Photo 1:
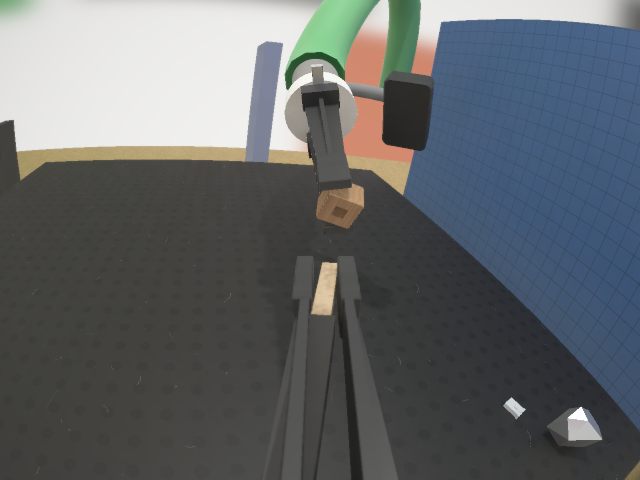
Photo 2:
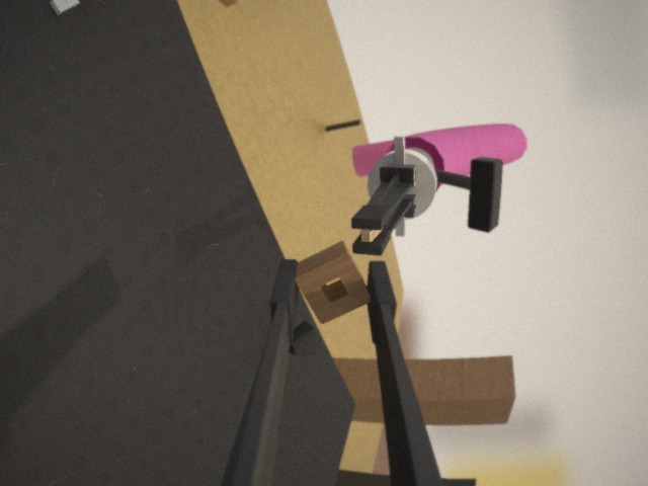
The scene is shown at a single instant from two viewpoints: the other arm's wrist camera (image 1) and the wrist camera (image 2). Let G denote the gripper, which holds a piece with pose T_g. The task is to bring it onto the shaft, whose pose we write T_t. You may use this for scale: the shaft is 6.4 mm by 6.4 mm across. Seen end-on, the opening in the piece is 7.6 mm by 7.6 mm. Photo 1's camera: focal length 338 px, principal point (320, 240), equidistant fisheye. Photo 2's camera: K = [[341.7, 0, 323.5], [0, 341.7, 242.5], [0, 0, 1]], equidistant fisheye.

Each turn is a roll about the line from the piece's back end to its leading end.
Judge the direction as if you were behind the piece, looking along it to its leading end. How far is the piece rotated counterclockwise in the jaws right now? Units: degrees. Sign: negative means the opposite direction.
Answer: 27
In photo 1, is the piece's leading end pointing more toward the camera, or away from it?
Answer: Toward
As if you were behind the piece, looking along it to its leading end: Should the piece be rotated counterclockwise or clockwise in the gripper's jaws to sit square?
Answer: Clockwise
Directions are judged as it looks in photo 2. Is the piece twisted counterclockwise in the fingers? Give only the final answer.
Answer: Yes
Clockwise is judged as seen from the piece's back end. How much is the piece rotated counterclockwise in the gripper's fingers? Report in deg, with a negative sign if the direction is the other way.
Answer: 27
